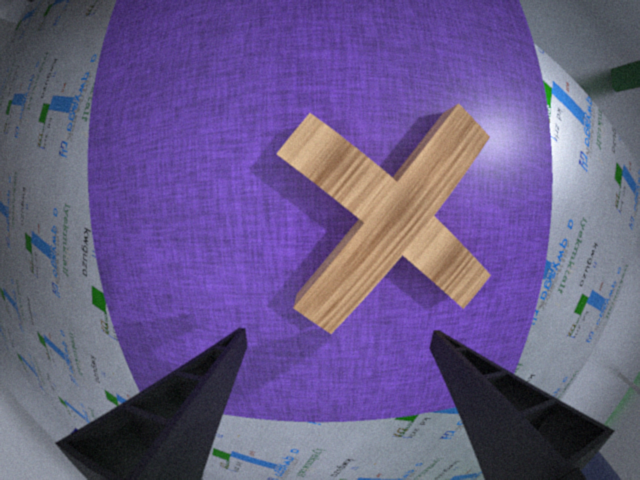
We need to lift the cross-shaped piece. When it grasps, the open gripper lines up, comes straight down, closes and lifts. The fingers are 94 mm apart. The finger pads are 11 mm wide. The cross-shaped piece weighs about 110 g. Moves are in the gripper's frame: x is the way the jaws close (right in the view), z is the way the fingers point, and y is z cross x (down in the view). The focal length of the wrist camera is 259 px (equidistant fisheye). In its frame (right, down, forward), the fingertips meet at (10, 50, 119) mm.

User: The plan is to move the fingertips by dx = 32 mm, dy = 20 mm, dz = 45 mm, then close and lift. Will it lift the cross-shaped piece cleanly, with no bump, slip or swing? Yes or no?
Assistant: No
